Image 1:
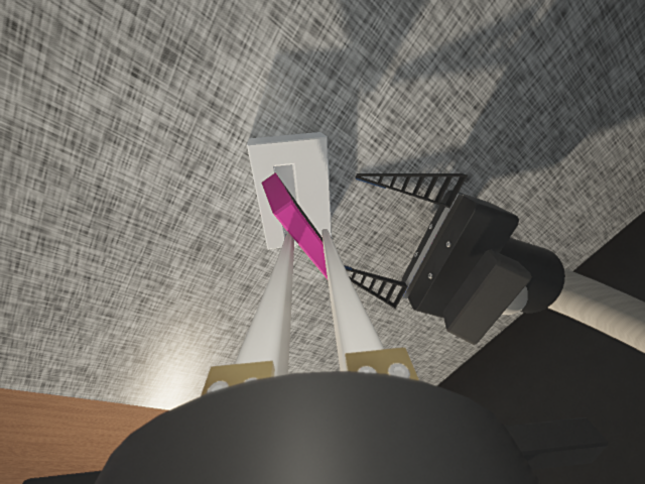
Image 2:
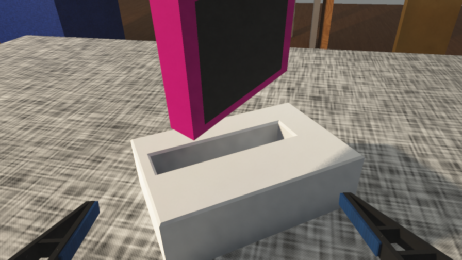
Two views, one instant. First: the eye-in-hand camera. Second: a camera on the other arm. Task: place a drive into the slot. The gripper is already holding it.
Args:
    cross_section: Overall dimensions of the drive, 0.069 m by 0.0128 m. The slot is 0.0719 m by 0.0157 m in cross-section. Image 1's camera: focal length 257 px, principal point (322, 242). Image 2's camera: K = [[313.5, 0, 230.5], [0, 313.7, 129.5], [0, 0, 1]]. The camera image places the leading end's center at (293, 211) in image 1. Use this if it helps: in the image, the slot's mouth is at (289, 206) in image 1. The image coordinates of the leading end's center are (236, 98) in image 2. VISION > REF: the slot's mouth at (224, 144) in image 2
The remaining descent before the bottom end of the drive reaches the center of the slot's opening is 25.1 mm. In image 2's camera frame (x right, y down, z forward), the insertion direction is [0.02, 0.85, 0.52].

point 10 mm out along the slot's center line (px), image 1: (290, 210)
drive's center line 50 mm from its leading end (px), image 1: (311, 242)
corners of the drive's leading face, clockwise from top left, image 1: (263, 182), (274, 174), (318, 234), (309, 241)
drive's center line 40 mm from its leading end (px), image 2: (236, 9)
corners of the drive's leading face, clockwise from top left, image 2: (175, 130), (266, 67), (283, 73), (194, 140)
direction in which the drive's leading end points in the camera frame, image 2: [0.01, 0.78, 0.63]
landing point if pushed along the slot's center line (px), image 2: (236, 143)
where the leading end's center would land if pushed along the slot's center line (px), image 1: (291, 199)

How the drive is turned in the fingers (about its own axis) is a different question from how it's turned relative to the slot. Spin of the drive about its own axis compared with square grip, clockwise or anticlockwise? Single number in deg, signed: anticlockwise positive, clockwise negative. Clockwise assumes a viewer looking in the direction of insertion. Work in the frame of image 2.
+27

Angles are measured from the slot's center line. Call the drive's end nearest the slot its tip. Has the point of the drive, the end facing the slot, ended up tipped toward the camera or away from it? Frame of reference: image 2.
Away from it

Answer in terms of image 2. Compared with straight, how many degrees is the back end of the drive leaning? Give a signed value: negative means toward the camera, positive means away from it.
-8°

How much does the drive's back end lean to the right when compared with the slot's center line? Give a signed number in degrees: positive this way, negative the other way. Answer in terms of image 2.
0

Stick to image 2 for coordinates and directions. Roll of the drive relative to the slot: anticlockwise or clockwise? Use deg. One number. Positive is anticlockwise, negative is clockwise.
+27

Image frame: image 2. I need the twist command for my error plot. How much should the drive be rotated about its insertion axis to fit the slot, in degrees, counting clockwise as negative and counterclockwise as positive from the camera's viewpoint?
-27°
